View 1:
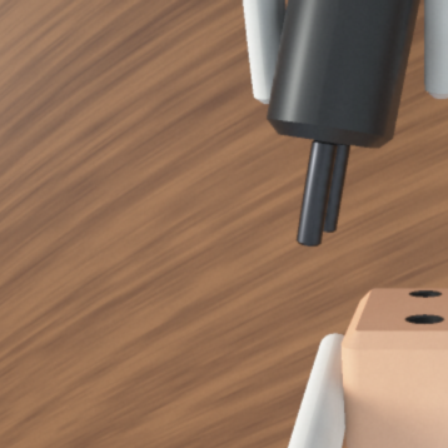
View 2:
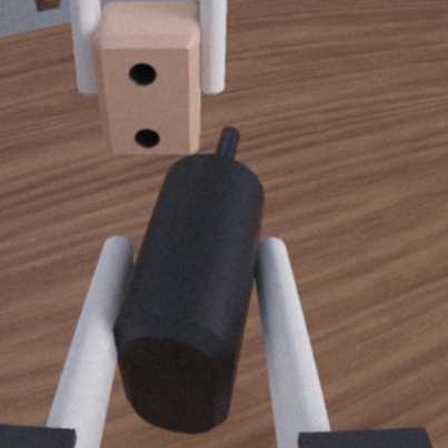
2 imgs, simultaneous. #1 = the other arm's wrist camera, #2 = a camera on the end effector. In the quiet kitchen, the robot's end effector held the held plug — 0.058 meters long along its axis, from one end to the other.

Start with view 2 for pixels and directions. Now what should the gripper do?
Swing the held plug's tail end 11 degrees to the right, pivoting on its tip. Shift the held plug 20.1 mm to the left and 6.9 mm nearer to the camera. Then push it straight in.

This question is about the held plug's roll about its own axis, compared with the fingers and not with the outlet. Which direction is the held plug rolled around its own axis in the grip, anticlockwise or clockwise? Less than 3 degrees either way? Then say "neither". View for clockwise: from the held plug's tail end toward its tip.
neither

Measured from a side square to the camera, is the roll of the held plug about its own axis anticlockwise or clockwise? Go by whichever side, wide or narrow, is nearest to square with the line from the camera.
anticlockwise
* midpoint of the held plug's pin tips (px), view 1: (317, 237)
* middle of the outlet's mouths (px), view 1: (425, 305)
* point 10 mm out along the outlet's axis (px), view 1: (425, 248)
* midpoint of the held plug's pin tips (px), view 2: (228, 164)
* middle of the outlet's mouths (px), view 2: (144, 107)
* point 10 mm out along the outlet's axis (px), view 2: (141, 134)
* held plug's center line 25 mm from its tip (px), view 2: (208, 246)
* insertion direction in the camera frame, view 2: [0.01, -0.78, 0.63]
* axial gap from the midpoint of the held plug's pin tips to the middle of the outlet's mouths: 11.2 mm
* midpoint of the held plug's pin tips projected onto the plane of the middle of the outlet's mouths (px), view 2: (227, 134)
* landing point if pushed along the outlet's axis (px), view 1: (319, 296)

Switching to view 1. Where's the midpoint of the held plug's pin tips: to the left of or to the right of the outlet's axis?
left

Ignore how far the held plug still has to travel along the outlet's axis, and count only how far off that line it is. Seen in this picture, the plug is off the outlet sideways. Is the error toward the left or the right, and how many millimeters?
Toward the left, 19.0 mm

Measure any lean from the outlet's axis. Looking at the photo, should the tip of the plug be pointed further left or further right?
It should be pointed further right.

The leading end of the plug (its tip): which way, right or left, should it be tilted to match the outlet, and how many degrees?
Right, 11°
